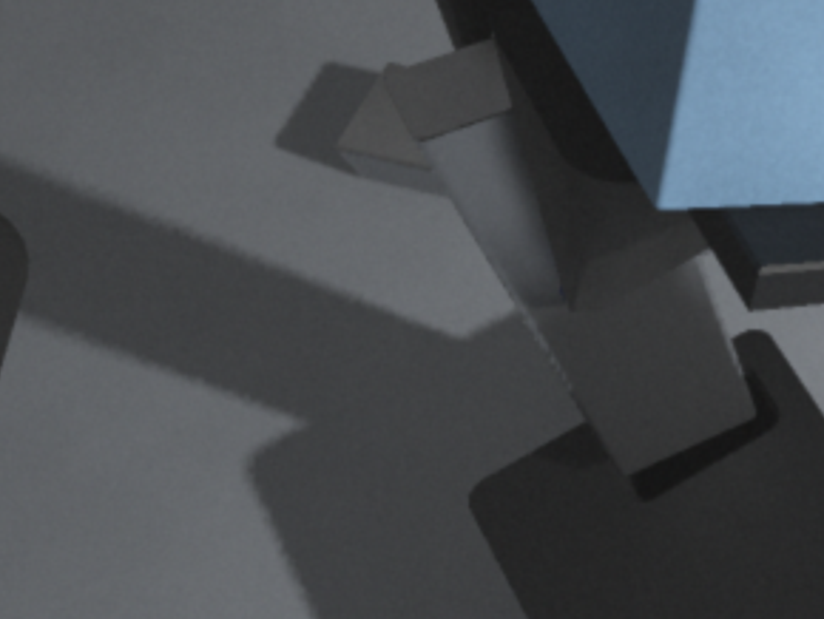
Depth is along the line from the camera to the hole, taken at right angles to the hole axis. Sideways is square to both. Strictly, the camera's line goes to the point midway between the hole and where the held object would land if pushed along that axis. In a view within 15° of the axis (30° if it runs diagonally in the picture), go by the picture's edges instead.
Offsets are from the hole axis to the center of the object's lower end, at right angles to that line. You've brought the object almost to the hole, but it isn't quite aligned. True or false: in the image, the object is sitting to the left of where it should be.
True
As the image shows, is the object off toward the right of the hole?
No
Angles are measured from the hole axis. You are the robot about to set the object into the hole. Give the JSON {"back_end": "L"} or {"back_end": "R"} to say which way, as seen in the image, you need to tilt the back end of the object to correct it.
{"back_end": "L"}
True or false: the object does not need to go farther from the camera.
True
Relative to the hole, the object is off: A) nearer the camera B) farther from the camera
B
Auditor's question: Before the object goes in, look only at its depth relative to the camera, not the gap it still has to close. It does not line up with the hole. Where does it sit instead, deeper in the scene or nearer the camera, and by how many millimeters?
Deeper in the scene, 0.9 mm
